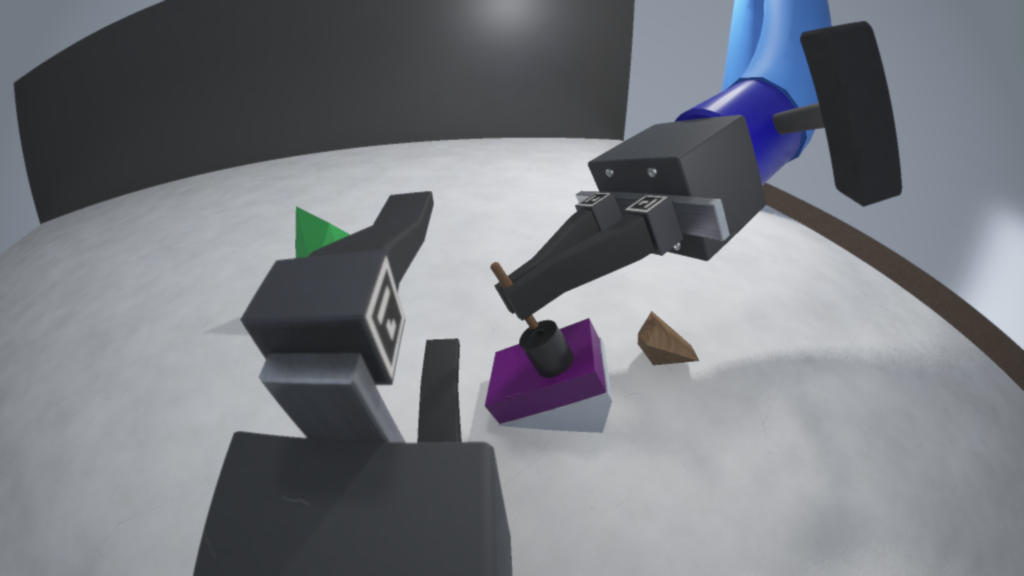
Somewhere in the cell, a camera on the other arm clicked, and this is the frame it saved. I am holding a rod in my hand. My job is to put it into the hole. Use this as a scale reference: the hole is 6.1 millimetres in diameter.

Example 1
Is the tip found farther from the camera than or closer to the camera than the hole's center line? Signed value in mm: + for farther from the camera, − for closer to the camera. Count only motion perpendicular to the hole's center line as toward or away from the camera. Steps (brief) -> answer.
Tip at (534, 327), hole at (537, 333)
Gap along the axis ≈ 0.2 mm
Pushed straight in, it lands at (535, 327)
Its miss has a component of 6.9 px farther from the camera
Scale that way ≈ 1.1 px/mm
Offset = 6.9 / 1.1 = 6.3 mm
Answer: 6.3
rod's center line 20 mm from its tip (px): (514, 295)
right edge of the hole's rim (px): (543, 330)
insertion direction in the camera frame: [0.47, 0.78, 0.41]
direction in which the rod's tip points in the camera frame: [0.50, 0.76, 0.42]
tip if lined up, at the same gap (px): (537, 333)
